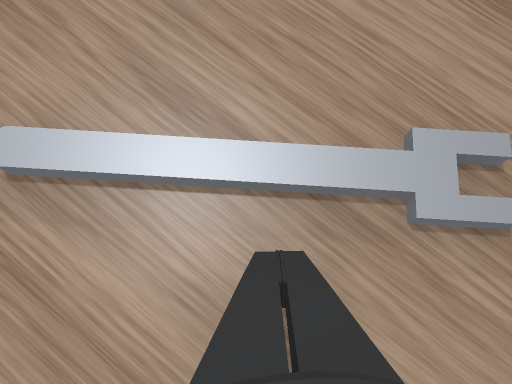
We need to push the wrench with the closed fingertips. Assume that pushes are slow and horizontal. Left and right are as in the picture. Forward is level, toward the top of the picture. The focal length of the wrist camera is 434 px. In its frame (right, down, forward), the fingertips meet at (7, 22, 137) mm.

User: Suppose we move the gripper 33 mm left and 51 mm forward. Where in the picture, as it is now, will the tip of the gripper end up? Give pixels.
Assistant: (181, 116)

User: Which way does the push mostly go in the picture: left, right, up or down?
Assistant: up

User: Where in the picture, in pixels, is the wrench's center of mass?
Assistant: (276, 167)

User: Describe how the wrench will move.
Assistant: It slides, and turns clockwise by about 15° (seen from above).

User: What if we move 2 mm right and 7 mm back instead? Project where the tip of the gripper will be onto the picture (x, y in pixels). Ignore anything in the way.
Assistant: (284, 284)

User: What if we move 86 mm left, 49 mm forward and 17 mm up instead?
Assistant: (0, 94)
